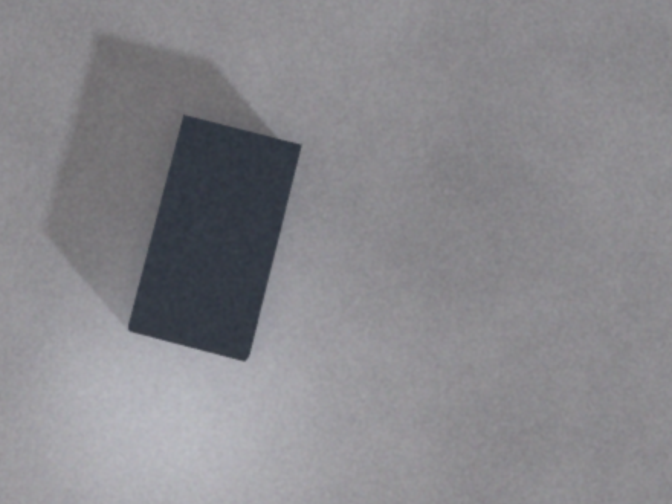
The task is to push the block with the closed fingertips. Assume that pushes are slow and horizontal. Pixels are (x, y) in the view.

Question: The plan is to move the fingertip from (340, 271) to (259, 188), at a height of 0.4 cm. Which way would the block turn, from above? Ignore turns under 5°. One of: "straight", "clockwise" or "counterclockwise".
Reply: counterclockwise
